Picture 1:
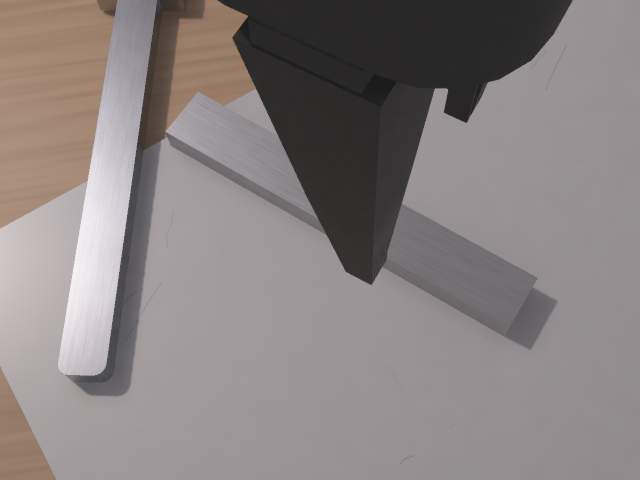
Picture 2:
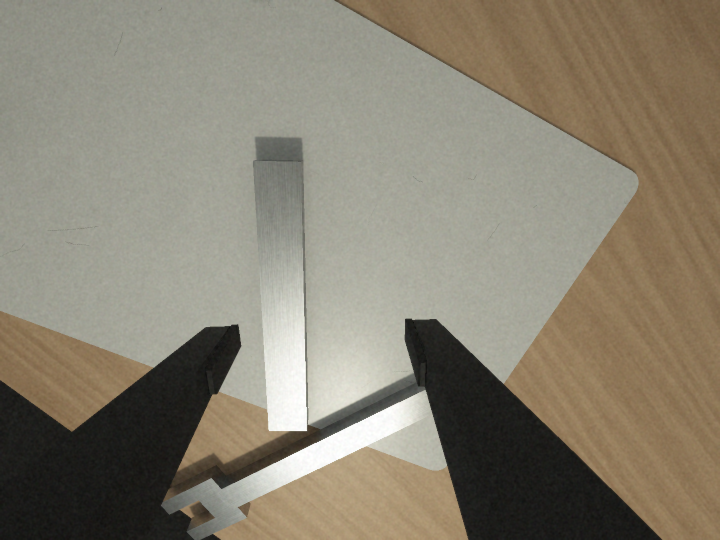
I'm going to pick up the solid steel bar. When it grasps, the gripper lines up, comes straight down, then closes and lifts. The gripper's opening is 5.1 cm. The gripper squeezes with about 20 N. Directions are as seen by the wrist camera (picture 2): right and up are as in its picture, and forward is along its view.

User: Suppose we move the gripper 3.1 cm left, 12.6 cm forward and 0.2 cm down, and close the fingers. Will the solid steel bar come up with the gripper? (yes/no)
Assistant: yes
